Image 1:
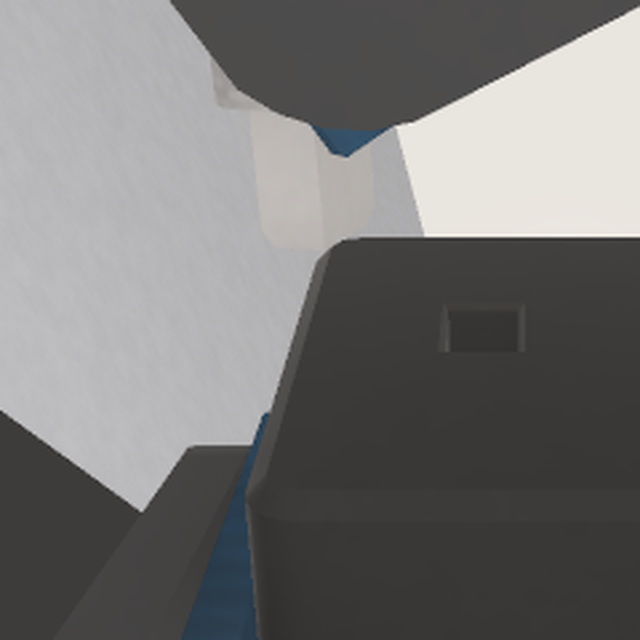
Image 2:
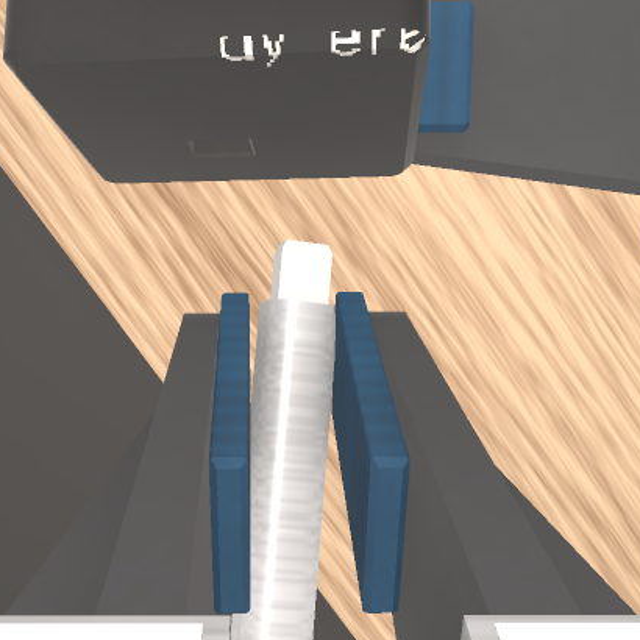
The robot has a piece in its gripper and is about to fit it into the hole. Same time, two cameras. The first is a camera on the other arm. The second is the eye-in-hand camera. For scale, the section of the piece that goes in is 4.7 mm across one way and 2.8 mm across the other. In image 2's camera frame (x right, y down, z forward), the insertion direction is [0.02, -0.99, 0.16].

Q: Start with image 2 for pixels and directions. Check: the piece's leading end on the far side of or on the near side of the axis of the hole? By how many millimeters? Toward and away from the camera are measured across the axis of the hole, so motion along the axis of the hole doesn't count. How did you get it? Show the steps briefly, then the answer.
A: Image 2: tip at [303, 244], hole at [220, 149]
Image 1: tip at [321, 236], hole at [482, 326]
Let g be the gap along the axis, d the offset away from image 2's camera, and s the offset to the right in image 2
s ≈ 7.6 mm
In image 2 it looks 8.4 mm out along the axis: 0.93 g + 0.36 d - 0.02 s = 8.4
In image 1 it looks -6.6 mm across the axis (right is positive): -0.99 d - 0.13 s = -6.6
Solving: g = 7.0 mm, d = 5.7 mm
Answer: Far side, 5.7 mm
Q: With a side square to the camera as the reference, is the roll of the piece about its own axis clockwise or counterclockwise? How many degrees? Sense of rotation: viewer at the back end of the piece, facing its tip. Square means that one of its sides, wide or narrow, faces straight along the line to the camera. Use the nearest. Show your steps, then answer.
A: Across its tip, its midline runs from [283, 241] to [323, 247]
Square to the camera, that would run from [282, 243] to [324, 246]
So it's rolled about 16° clockwise
Answer: Clockwise, 16°
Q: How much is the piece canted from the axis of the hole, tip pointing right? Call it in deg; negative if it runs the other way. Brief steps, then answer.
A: Tip at [303, 244]
30 mm back along its center line: [276, 576]
If it were straight, that would be at [300, 580]
The difference has a component of 23.6 px left
At about 11.44 px/mm, that's 23.6 / 11.44 = 2.1 mm
Its back end leans asin(2.1 / 30) = 4° that way, so its tip points right
Answer: 4
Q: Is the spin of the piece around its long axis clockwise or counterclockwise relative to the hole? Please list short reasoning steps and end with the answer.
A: Across its tip, its midline runs from [283, 241] to [323, 247]
Matched to the hole, that would run from [282, 243] to [324, 245]
So it's rolled about 21° clockwise
Answer: Clockwise
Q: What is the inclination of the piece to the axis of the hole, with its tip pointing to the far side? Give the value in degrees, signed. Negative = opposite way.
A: -3
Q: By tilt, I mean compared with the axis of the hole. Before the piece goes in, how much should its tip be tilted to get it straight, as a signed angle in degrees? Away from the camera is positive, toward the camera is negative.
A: +3°
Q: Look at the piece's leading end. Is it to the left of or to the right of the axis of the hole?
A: Right
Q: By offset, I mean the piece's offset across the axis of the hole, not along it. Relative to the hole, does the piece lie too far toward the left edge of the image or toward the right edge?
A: It lies too far toward the right edge.
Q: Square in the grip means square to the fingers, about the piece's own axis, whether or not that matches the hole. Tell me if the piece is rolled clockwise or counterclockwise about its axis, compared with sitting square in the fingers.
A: Clockwise
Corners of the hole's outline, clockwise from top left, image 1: [448, 305], [518, 305], [519, 349], [444, 349]
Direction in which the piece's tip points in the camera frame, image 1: [0.04, 0.91, 0.41]
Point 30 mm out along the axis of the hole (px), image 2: [210, 497]
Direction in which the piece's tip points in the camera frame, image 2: [0.09, -0.99, 0.11]
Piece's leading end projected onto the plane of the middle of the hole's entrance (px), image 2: [304, 172]
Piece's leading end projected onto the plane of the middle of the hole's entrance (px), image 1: [330, 388]
